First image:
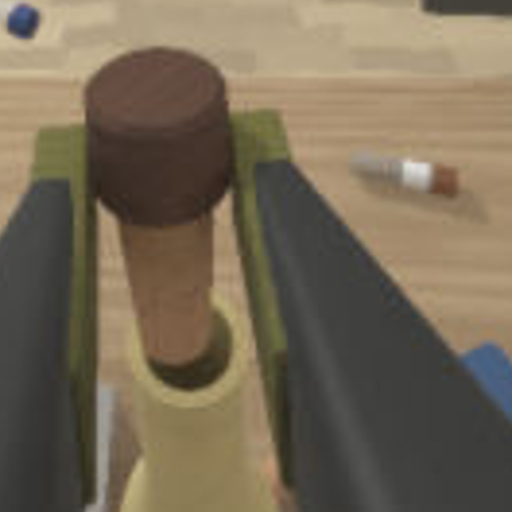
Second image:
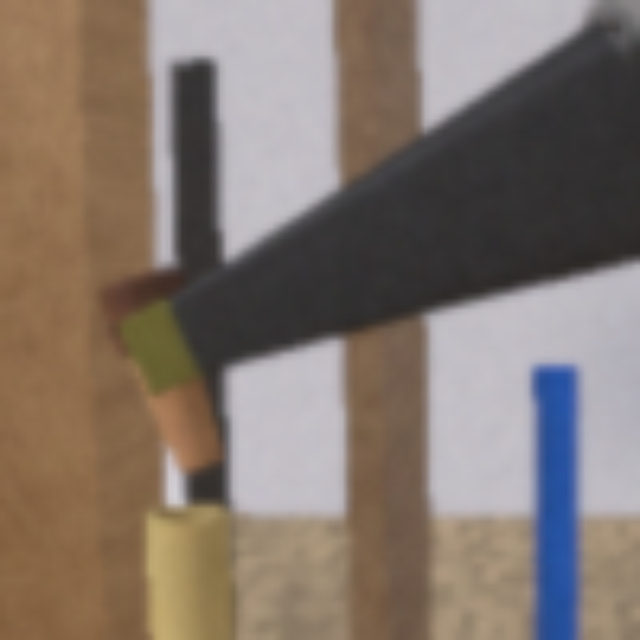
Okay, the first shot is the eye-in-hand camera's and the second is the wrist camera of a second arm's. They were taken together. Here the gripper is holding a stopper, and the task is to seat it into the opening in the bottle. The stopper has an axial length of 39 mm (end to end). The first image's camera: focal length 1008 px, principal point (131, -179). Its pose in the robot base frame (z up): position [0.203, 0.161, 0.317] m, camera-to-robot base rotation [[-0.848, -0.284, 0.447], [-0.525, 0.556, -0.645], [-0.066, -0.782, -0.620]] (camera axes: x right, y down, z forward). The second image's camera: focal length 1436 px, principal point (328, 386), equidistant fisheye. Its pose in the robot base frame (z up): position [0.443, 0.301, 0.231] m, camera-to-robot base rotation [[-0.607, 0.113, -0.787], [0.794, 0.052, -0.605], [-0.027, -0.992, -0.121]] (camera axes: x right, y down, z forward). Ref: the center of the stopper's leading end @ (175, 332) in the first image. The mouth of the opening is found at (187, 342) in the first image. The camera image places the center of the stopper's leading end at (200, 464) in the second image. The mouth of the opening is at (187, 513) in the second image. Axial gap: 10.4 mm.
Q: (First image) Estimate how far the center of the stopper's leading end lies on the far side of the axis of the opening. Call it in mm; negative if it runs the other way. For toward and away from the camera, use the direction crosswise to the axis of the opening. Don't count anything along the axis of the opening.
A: -3.3

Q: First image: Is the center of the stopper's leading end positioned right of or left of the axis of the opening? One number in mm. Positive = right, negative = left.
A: -1.6

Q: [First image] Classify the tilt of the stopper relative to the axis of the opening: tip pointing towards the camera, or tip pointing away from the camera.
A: Towards

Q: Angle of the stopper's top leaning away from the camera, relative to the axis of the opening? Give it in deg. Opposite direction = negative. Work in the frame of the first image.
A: 16

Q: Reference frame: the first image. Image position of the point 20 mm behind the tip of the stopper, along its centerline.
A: (165, 213)

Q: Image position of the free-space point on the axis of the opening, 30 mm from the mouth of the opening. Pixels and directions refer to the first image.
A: (180, 228)

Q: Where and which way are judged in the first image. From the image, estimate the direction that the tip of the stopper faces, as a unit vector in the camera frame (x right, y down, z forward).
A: [0.08, 0.92, 0.37]

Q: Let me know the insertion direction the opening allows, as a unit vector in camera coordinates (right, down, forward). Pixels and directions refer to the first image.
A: [0.07, 0.78, 0.62]

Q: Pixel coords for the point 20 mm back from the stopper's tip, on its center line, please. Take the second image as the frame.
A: (168, 368)

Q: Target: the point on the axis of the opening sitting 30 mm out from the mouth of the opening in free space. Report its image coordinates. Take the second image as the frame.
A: (181, 364)

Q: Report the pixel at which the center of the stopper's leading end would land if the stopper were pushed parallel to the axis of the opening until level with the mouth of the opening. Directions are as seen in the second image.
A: (202, 515)

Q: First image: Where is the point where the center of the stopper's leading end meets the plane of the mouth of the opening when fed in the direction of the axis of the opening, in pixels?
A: (178, 368)

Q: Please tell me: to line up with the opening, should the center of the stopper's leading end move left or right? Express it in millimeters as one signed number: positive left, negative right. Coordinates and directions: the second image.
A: 3.0

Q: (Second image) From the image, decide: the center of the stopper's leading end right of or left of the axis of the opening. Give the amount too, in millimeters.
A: 3.0 mm right
